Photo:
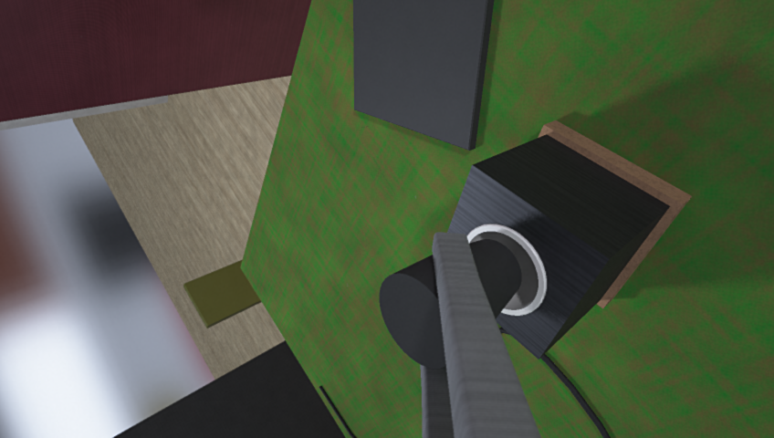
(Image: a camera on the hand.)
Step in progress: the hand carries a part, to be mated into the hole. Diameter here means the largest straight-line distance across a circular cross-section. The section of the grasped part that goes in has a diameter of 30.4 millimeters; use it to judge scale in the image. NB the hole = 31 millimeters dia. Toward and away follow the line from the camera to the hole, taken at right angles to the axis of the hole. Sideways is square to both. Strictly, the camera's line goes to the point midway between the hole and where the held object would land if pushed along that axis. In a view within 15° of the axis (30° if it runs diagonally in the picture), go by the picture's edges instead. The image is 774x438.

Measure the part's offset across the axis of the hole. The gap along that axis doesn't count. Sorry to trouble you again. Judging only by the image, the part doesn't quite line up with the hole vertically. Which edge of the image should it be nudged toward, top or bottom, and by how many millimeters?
Bottom, 2.0 mm
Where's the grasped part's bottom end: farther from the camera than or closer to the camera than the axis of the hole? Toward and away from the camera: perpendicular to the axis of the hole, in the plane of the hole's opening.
farther
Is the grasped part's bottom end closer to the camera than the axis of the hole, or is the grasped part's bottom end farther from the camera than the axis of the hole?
farther
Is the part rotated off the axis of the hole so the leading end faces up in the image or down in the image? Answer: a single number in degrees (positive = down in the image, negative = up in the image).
0
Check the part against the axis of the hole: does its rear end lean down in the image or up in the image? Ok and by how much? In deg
0 deg
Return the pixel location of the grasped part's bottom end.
[494, 268]
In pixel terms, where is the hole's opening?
[499, 271]
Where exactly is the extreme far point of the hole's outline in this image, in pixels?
[475, 287]
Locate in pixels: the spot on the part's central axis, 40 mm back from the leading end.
[419, 317]
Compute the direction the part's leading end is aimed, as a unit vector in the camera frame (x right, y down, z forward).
[0.73, -0.32, 0.61]
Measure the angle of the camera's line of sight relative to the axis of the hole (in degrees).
44 deg
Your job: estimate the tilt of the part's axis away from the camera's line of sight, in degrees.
44 deg
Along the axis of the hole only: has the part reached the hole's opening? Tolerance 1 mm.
yes
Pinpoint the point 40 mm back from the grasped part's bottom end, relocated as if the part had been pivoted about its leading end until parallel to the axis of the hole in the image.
[419, 317]
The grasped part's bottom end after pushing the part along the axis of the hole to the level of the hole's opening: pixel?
[494, 268]
